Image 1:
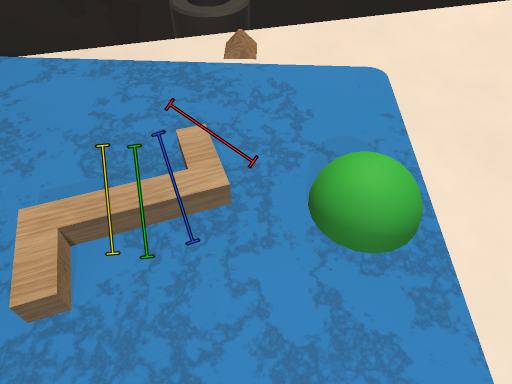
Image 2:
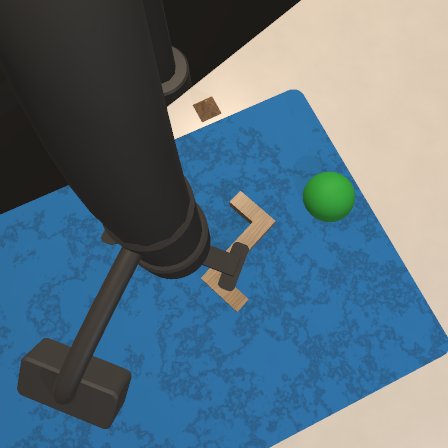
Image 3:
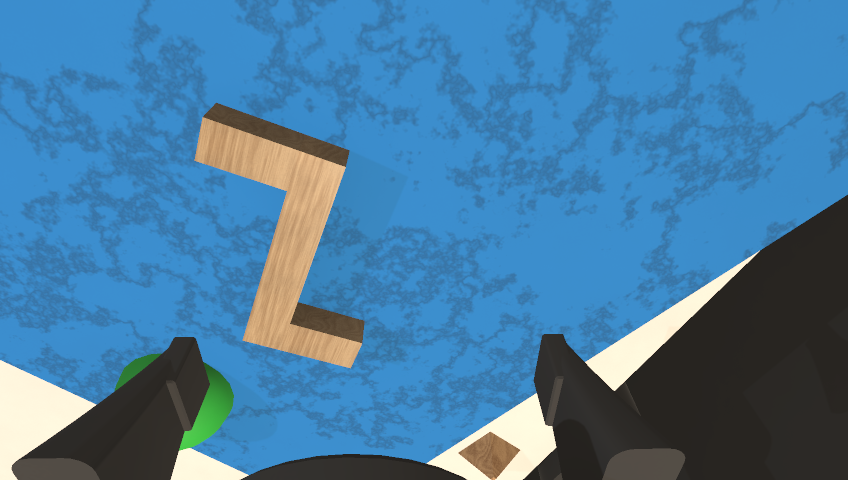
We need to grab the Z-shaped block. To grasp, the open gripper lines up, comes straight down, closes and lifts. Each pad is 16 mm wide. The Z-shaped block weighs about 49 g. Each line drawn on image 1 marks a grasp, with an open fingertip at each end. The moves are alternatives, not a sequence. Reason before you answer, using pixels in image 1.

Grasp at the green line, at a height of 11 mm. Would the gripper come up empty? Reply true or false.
Open fingertips: [134, 146] and [147, 256]
Way in: clear.
The fingers overlap it by 8 mm from their tips.
Width at the pads: 21 mm
Once gripped, the pads press on it head-on.
Weight: about 49 g
Center of mass: [131, 206], 6 mm horizontally from the middle of where it's gripped
The pads can hold that.
Answer: false

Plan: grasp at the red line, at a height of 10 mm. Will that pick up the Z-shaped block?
Open fingertips: [169, 104] and [253, 161]
Way in: clear.
The fingers overlap it by 8 mm from their tips.
They only catch its edge, so the first finger pushes it aside.
Answer: No
